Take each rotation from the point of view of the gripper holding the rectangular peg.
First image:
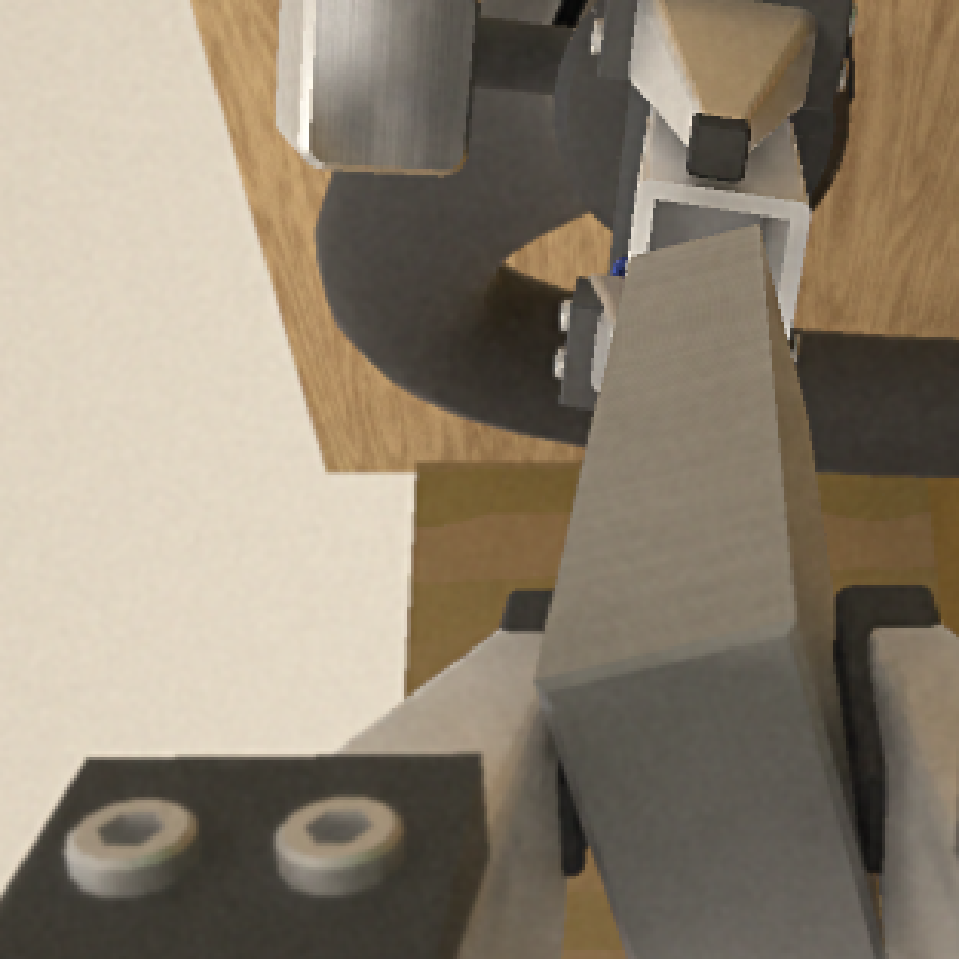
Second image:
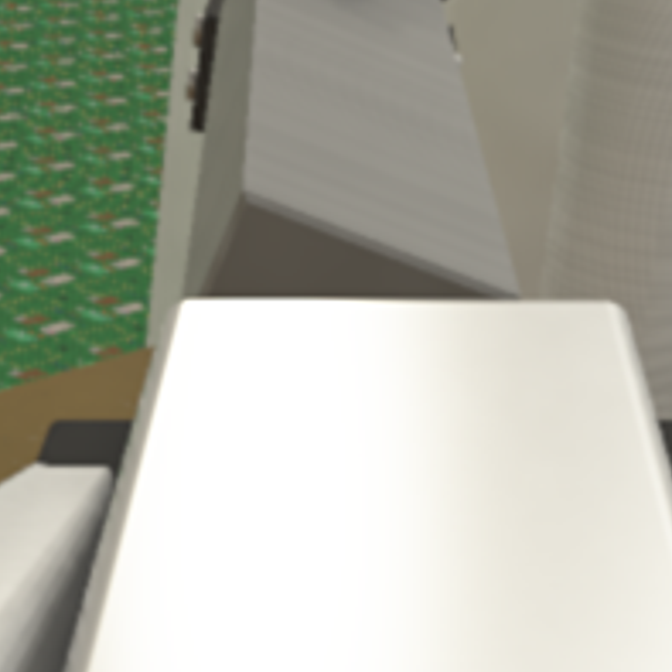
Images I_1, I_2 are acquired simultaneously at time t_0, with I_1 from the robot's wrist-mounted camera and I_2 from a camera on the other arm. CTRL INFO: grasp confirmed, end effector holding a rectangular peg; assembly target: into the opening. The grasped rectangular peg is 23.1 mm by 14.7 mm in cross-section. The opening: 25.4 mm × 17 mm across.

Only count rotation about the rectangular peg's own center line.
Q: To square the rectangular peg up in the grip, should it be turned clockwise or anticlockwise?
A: clockwise
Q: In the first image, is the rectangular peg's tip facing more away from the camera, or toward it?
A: away
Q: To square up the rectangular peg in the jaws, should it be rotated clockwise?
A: yes
